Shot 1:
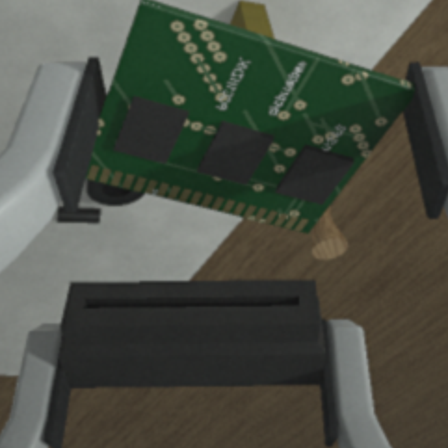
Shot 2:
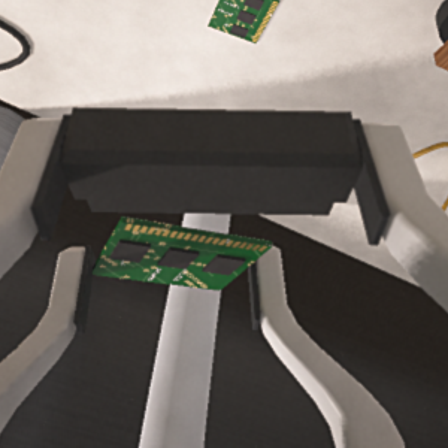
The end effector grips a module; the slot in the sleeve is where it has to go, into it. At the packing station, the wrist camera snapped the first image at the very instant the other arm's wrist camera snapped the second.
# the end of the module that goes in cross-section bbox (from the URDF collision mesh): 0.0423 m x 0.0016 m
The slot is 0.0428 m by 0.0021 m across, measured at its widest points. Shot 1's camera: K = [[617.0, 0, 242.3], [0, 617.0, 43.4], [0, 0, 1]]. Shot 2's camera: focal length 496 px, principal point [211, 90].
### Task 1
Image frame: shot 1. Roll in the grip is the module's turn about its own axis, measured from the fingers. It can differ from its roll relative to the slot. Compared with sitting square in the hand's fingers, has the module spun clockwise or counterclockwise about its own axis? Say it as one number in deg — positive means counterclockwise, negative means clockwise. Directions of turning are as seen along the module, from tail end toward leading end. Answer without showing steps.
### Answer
0.8

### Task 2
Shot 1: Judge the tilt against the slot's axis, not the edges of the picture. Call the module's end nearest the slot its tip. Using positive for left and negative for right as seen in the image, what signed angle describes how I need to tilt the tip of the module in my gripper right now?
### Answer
-21.0°

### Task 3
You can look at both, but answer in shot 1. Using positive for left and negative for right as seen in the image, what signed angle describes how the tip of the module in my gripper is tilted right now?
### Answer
21.0°

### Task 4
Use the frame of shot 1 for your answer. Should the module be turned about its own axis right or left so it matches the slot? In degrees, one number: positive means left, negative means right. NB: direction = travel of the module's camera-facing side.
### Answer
-1.0

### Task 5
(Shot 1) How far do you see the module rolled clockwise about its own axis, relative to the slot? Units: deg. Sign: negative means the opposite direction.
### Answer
1.0

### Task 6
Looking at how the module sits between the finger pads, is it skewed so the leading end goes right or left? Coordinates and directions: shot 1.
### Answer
left

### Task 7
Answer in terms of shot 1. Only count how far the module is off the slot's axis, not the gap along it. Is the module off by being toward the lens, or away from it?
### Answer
Away from the lens, 2.5 mm.

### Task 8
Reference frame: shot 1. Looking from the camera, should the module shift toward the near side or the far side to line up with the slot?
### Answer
Near side

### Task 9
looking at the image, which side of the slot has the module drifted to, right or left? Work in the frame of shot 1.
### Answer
right

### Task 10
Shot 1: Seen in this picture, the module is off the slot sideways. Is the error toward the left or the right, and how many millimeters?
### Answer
Toward the right, 2.7 mm

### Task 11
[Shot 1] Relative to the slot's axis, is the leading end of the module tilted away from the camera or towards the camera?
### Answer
away

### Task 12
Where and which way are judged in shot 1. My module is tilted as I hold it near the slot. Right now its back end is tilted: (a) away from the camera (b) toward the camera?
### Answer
b
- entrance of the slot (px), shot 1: [191, 302]
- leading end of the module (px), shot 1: [198, 203]
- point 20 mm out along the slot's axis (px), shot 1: [186, 241]
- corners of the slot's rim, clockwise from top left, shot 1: [84, 298], [298, 296], [299, 305], [82, 308]
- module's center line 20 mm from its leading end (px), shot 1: [239, 130]
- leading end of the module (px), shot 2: [200, 232]
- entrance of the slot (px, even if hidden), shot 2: [210, 193]
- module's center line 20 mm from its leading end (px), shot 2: [176, 259]
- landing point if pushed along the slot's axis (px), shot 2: [199, 181]
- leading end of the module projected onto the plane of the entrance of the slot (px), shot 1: [204, 289]

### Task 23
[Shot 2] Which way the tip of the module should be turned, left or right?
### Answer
It should be turned to the left.

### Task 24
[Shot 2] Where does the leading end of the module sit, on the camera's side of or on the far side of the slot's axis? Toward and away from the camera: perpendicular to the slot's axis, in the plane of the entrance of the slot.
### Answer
far side

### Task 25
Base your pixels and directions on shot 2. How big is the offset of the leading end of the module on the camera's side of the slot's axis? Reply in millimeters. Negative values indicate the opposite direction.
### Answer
-2.8
